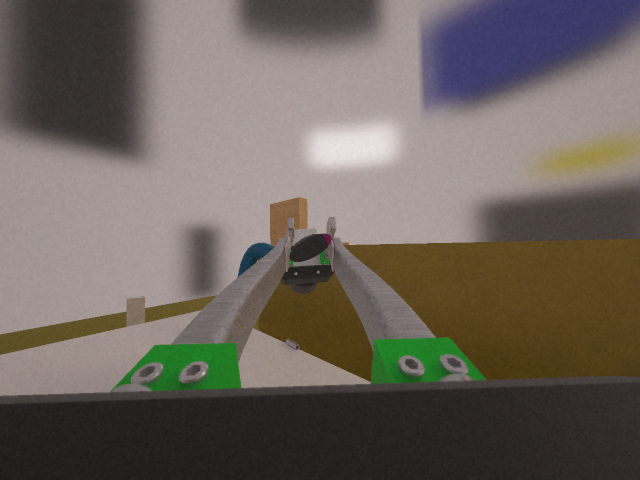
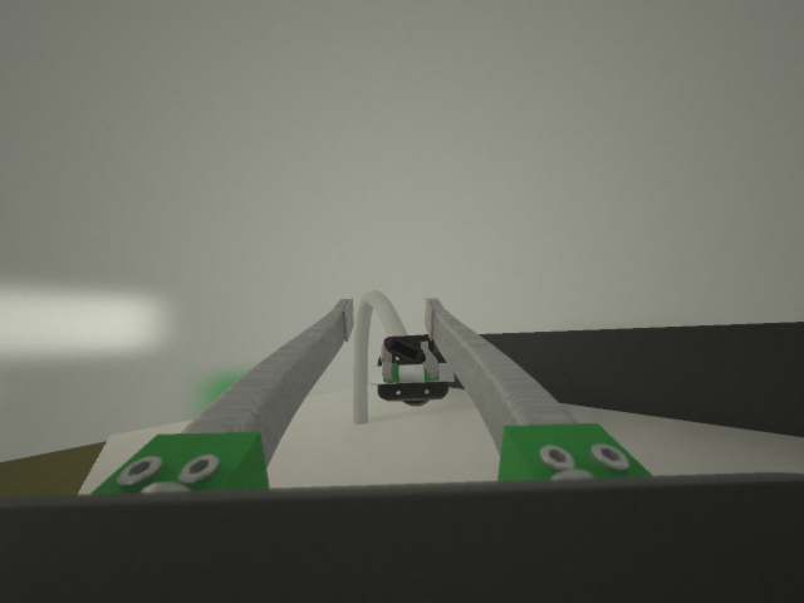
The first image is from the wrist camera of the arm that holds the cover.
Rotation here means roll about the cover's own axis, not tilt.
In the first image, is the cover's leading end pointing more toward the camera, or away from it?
Away

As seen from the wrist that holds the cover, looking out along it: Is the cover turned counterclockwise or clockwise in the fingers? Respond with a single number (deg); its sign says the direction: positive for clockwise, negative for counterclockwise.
-28.3
